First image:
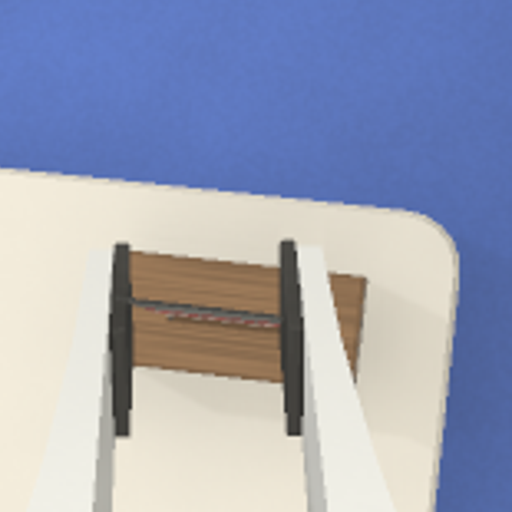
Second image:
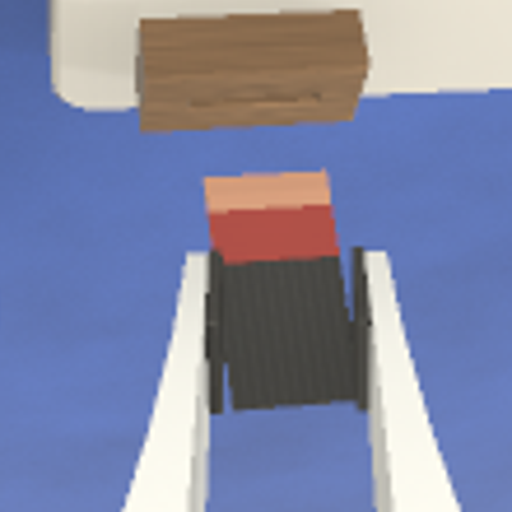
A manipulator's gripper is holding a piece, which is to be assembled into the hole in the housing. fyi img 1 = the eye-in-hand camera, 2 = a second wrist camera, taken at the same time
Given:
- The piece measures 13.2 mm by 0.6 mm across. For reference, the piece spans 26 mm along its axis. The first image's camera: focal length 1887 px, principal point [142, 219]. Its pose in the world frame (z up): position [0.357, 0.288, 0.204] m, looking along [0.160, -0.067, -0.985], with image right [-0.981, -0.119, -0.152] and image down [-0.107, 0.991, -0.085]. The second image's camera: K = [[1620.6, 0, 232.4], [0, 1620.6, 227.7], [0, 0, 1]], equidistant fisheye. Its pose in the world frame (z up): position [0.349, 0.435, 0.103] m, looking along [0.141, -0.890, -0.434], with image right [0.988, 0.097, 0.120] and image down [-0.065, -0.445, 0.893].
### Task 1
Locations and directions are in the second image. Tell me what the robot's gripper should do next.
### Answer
It's lined up and straight, so slide it straight in.
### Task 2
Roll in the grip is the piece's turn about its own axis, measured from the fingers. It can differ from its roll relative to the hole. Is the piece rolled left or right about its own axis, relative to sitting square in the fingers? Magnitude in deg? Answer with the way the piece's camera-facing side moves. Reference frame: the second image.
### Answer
8 deg right
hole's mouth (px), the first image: [238, 320]
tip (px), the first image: [228, 318]
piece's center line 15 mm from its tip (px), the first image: [210, 312]
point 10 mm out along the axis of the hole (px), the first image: [227, 316]
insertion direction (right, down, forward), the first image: [0.15, 0.08, 0.98]
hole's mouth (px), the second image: [253, 102]
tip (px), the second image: [265, 175]
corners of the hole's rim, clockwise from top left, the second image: [189, 102], [318, 95], [316, 102], [188, 109]
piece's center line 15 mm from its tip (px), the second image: [283, 305]
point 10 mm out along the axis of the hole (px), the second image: [265, 183]
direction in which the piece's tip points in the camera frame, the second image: [-0.12, -0.90, 0.43]
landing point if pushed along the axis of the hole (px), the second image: [254, 101]
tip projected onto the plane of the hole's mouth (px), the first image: [238, 321]
